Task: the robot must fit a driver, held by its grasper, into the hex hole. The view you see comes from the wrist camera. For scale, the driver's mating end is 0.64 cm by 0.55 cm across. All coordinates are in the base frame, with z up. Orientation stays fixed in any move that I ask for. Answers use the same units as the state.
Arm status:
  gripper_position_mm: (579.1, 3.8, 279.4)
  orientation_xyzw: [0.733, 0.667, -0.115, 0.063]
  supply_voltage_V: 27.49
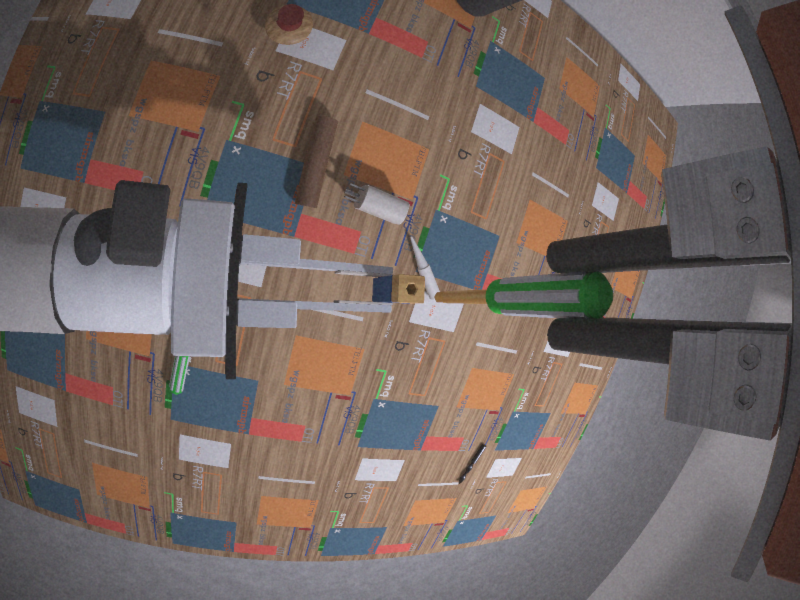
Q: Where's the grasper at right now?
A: (579.1, 3.8, 279.4)
